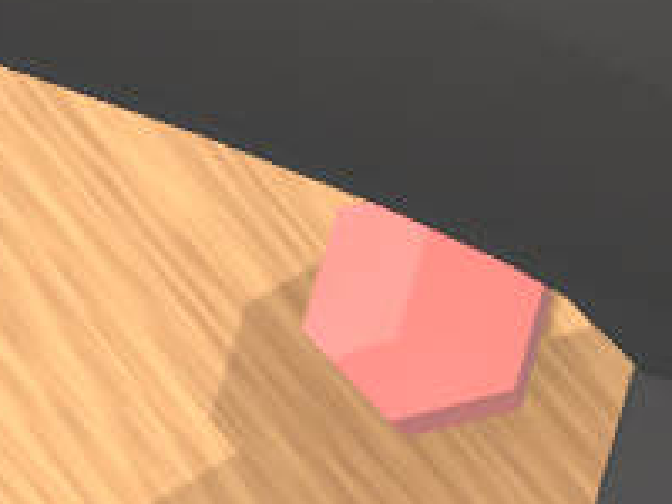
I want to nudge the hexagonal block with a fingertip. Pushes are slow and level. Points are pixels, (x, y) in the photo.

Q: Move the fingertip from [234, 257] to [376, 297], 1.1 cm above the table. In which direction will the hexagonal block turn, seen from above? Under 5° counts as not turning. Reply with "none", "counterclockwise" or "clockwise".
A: none
